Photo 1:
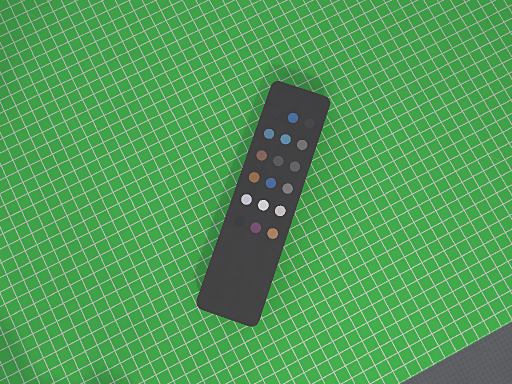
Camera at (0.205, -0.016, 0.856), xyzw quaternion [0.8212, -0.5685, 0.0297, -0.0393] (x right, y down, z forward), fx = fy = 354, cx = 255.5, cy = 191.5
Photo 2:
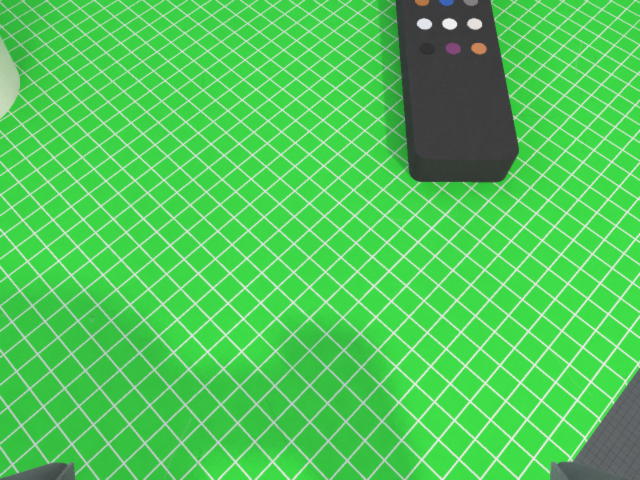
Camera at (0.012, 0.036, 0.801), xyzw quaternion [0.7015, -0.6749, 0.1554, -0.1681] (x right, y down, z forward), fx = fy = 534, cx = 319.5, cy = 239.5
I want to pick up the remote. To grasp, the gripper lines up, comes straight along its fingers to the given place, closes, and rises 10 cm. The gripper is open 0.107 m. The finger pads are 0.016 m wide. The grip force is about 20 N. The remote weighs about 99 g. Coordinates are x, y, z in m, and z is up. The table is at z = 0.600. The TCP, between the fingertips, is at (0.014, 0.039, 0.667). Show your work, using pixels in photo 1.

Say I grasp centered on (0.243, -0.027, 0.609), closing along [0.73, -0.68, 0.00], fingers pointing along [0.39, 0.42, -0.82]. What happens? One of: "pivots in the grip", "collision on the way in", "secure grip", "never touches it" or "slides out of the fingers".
Open fingertips: (219, 215) and (355, 148)
Their height above the table: 0.009 m
Way in: a finger hits the remote at (227, 235).
Answer: collision on the way in
